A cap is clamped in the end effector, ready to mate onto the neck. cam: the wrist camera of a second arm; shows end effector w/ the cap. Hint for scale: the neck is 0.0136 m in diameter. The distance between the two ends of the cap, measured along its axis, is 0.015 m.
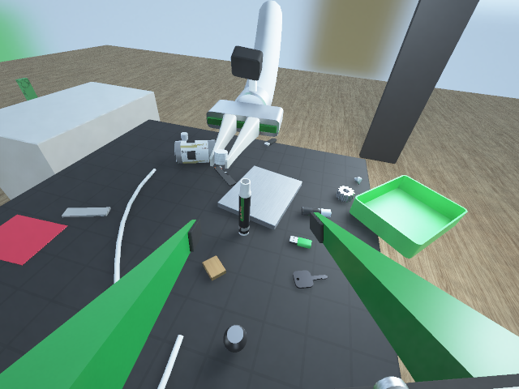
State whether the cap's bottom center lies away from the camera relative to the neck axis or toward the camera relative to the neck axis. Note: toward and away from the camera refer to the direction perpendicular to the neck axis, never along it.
away
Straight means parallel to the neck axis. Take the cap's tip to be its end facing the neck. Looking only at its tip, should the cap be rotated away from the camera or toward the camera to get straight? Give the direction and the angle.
Away from the camera, 10°
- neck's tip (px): [245, 181]
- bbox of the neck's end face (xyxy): [240, 178, 250, 184]
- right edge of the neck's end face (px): [250, 181]
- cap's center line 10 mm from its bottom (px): [220, 155]
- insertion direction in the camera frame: [-0.06, 0.77, 0.64]
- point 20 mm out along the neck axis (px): [245, 168]
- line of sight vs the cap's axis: 68 deg
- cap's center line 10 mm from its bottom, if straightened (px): [220, 155]
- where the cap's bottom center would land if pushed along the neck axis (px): [221, 176]
